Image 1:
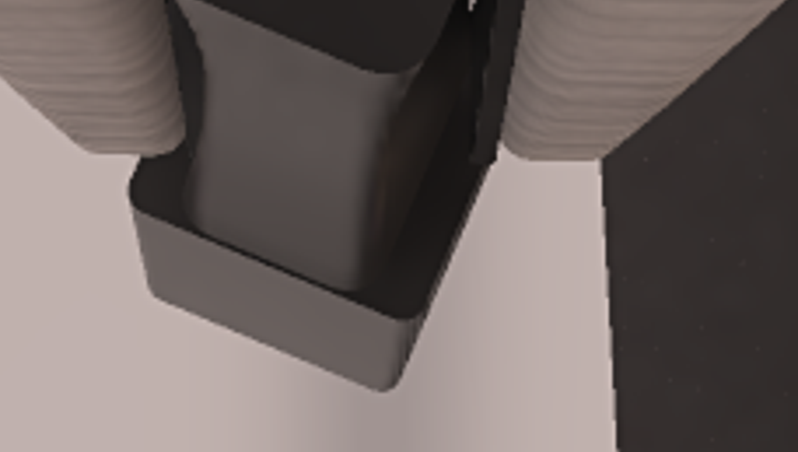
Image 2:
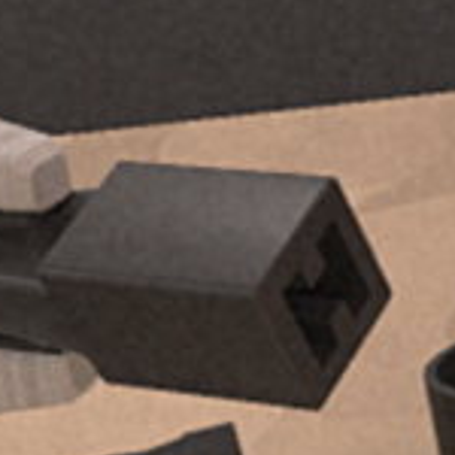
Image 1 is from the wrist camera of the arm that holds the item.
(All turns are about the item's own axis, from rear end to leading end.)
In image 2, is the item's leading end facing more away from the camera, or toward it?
toward

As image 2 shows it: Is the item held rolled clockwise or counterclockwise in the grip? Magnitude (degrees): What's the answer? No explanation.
counterclockwise, 22.1°
